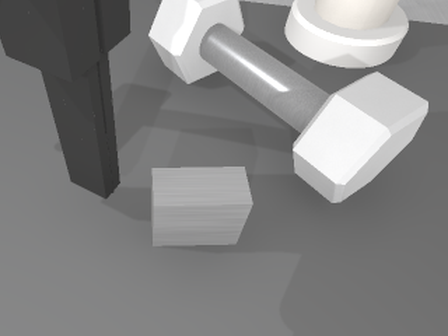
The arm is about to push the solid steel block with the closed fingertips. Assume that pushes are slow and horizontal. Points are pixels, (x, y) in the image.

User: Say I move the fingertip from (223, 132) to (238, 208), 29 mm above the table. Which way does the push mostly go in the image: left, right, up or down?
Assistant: down

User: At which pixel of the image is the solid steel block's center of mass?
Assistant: (196, 208)

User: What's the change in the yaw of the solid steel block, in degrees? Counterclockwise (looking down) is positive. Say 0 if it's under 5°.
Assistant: -53
